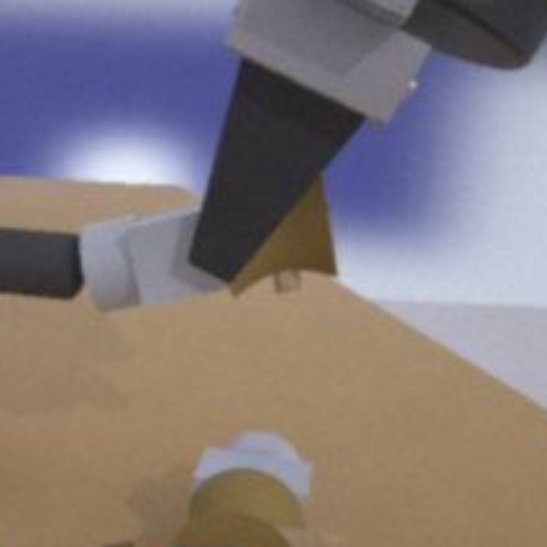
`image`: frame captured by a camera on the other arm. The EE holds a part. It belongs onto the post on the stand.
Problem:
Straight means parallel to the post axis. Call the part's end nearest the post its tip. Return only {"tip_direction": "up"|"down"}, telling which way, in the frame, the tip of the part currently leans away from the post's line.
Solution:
{"tip_direction": "down"}

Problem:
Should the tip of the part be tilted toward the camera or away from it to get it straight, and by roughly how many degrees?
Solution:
Toward the camera, 2.9°
